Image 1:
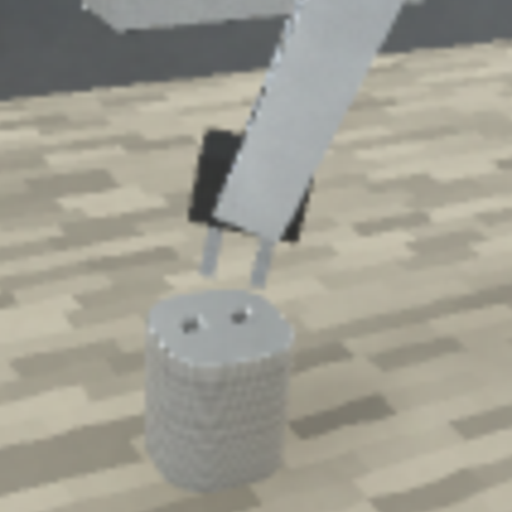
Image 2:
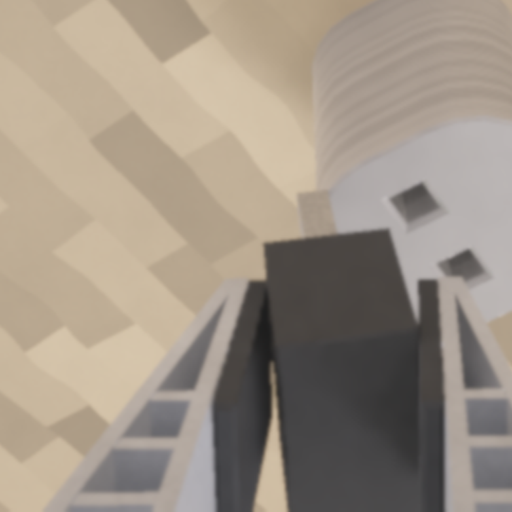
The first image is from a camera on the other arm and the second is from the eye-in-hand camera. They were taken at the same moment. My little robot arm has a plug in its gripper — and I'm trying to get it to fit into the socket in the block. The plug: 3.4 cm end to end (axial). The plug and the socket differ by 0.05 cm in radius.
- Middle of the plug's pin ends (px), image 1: (232,278)
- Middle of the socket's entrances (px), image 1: (217,319)
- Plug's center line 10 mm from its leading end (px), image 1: (239,243)
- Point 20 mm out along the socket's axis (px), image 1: (221,240)
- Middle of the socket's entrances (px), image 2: (438,239)
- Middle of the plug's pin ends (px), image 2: (315,248)
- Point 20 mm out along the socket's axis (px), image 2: (458,361)
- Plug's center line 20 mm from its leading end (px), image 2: (335,353)
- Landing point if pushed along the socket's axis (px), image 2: (315,235)
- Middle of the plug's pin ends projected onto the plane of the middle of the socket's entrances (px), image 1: (231,287)

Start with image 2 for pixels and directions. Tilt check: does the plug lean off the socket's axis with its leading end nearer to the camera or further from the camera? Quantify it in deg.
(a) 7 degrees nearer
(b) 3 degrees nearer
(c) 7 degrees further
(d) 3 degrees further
c

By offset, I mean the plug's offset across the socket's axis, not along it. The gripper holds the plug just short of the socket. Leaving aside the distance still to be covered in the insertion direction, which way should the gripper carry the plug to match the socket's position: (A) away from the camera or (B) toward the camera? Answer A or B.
A

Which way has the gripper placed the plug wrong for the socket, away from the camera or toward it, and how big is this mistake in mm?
Toward the camera, 2.7 mm.

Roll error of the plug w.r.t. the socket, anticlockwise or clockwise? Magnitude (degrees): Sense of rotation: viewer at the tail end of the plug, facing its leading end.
28 degrees clockwise

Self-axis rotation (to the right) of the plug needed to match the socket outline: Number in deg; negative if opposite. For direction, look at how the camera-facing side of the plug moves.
-28

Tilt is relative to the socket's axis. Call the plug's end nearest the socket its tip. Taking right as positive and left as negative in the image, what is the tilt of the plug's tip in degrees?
-6°

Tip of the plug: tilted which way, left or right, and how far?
6° to the left

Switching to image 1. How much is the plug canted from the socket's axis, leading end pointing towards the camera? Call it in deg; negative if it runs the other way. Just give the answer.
-6
